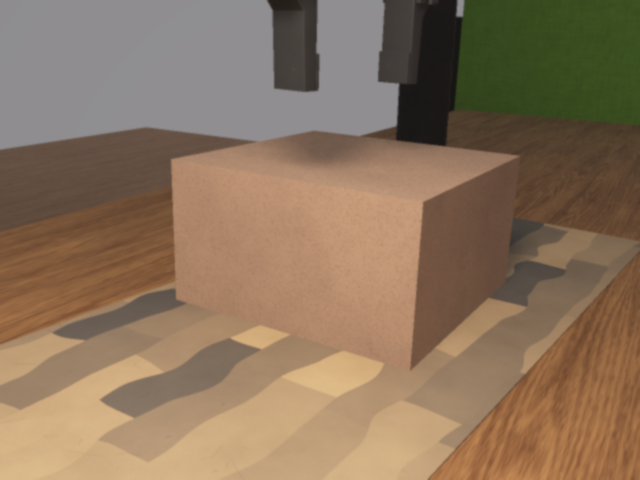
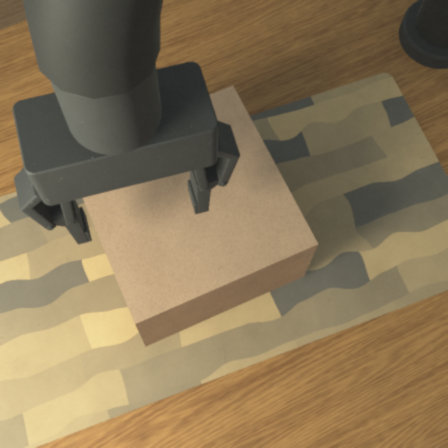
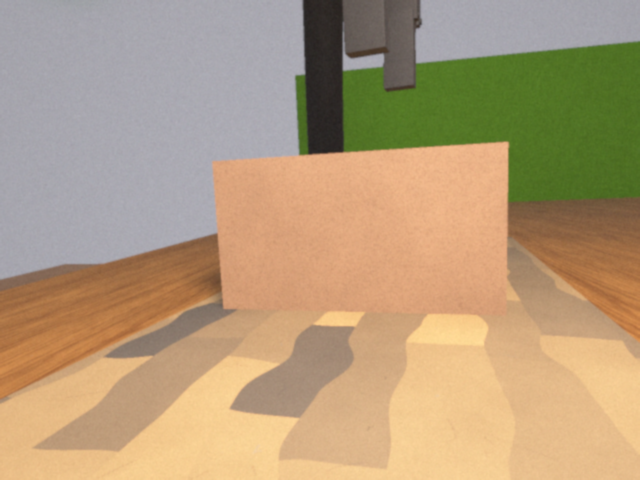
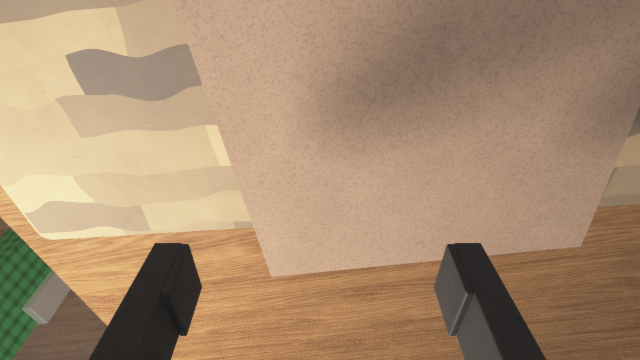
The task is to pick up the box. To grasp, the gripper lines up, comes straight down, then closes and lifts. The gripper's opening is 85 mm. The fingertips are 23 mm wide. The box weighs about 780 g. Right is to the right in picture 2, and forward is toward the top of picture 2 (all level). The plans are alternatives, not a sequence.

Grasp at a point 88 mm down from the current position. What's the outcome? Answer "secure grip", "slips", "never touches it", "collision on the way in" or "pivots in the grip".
collision on the way in

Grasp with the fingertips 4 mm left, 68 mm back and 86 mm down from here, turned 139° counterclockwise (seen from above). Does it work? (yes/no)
no
